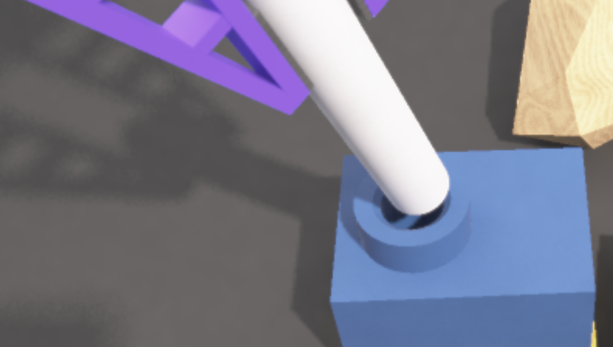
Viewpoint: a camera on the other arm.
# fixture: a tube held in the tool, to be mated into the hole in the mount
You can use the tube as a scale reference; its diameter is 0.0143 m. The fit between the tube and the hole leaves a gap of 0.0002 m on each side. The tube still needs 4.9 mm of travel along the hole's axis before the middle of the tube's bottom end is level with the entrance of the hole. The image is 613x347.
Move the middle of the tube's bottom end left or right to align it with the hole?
left
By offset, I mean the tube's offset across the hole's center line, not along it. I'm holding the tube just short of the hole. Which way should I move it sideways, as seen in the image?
Left.
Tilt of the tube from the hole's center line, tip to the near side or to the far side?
far side
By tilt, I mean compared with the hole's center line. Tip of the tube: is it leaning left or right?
Right.
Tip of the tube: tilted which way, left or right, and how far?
11.5° to the right
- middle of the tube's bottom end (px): (418, 185)
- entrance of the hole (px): (411, 199)
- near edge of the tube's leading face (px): (423, 213)
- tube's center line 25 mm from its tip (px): (386, 138)
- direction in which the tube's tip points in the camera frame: [0.12, 0.36, 0.92]
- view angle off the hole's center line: 39.1 degrees
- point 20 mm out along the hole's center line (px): (402, 141)
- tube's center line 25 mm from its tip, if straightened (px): (407, 109)
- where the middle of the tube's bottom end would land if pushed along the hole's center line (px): (420, 198)
